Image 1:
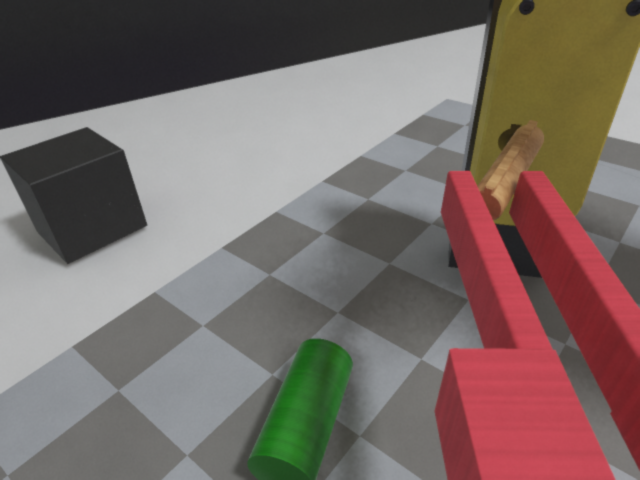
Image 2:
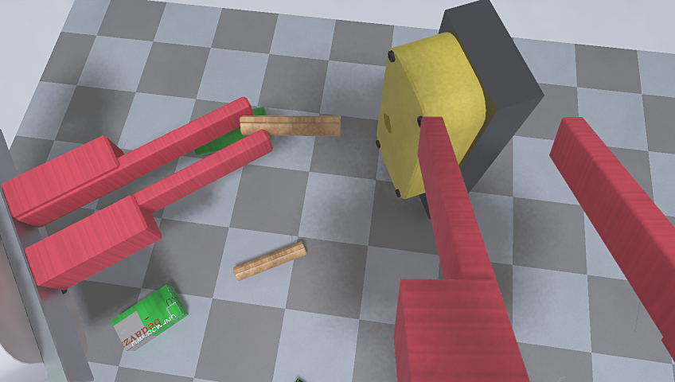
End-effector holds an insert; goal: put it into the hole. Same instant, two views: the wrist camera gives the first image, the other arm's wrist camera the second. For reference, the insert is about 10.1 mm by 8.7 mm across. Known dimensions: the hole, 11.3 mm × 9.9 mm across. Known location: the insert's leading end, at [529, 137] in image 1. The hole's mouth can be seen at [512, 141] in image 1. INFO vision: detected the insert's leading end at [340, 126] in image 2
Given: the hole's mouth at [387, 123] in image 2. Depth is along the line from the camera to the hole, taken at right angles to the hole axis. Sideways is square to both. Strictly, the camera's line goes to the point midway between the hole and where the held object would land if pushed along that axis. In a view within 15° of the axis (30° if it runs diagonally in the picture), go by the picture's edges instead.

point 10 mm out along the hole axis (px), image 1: [515, 154]
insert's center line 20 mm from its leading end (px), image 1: [510, 166]
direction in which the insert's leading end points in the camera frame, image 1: [0.54, -0.55, 0.64]
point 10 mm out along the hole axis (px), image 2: [367, 129]
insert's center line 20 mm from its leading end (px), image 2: [294, 125]
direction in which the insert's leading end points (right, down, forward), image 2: [1.00, 0.01, -0.03]
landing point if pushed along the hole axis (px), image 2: [390, 110]
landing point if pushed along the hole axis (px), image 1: [521, 108]
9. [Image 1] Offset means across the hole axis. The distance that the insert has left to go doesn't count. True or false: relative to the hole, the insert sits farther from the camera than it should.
False
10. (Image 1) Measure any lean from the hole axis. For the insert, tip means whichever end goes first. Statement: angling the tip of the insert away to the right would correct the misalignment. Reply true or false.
false
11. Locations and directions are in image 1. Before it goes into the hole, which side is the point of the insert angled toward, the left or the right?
It's angled toward the right.
